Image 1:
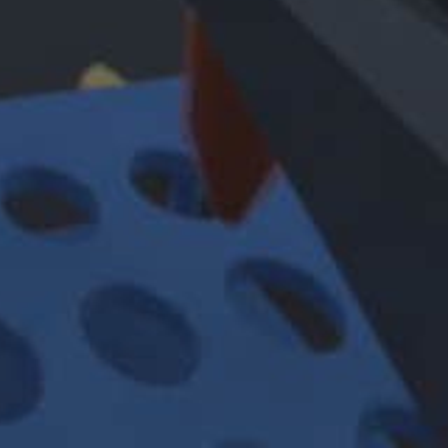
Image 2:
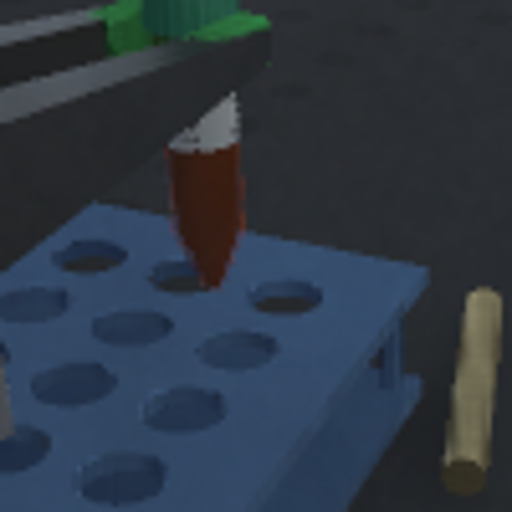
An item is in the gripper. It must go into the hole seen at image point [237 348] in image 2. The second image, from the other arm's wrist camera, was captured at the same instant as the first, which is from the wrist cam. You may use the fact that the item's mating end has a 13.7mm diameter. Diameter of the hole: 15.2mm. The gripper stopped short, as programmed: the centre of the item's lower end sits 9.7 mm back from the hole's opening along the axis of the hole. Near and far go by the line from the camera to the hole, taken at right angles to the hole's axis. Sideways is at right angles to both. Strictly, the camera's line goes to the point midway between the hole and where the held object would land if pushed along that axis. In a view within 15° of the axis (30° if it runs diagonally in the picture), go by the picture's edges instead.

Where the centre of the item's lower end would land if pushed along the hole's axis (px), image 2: (216, 331)
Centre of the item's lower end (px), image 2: (214, 287)
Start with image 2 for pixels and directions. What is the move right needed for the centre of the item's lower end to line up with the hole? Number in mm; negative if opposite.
4.0
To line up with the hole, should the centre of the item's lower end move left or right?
Right
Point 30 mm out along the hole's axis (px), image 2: (232, 207)
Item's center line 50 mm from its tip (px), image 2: (192, 35)
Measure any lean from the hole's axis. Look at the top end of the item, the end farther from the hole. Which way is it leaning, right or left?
Left
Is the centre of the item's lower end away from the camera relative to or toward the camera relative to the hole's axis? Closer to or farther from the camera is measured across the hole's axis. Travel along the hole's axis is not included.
Away
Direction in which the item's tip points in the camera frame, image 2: [0.01, 0.87, 0.50]
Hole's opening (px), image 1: (284, 300)
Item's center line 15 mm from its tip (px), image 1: (236, 121)
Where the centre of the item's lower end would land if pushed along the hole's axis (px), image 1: (220, 281)
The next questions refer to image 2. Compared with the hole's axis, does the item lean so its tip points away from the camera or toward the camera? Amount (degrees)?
Toward, 2 degrees
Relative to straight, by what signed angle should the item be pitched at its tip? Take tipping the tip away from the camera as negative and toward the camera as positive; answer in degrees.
-2°
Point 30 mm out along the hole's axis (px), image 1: (313, 101)
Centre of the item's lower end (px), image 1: (228, 220)
